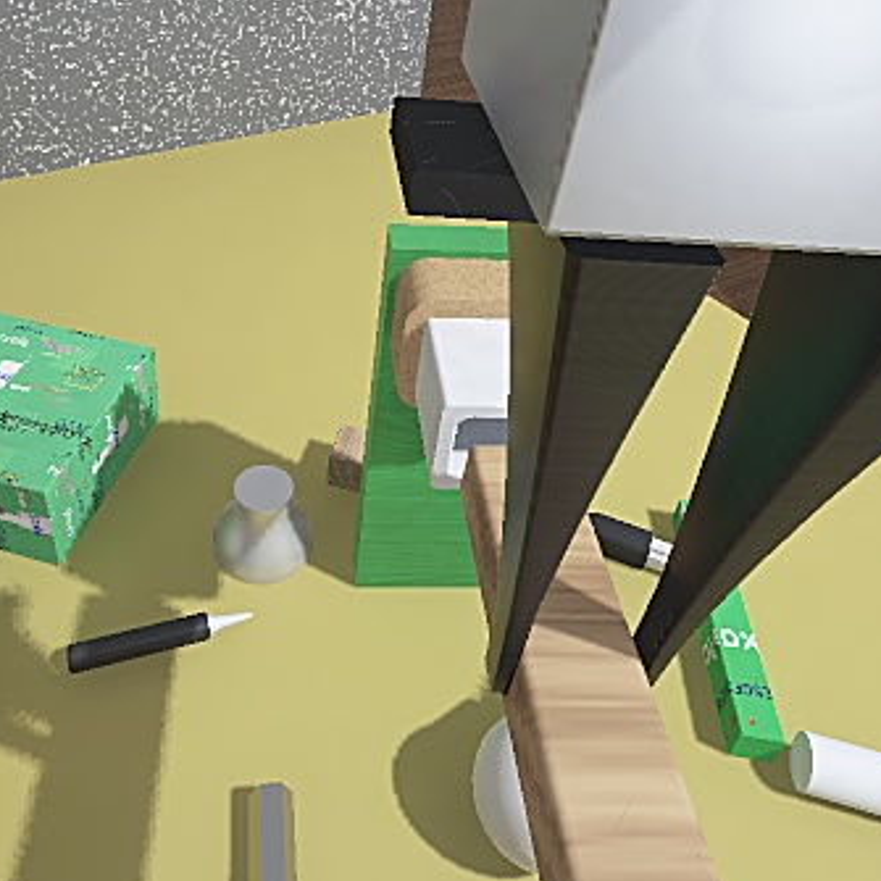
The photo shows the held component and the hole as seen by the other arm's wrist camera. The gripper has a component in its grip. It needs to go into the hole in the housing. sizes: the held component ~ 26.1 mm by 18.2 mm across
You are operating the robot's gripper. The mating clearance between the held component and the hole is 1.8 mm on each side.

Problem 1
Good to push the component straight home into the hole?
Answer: Yes. It's lined up and straight, so push it straight in.

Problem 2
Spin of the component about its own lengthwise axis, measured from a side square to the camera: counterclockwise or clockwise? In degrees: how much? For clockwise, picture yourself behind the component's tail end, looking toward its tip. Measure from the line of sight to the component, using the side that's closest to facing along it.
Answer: Clockwise, 22 degrees
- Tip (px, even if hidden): (511, 470)
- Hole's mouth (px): (506, 449)
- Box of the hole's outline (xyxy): [448, 419, 568, 478]
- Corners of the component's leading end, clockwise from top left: (471, 444), (565, 448), (550, 493), (459, 490)
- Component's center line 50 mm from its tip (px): (560, 644)
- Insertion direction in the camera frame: [-0.04, -0.55, 0.83]
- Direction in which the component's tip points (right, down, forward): [-0.04, -0.55, 0.83]
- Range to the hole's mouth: 23.6 cm
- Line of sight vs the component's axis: 49 degrees
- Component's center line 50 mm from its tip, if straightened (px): (560, 644)
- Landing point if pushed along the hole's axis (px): (505, 447)
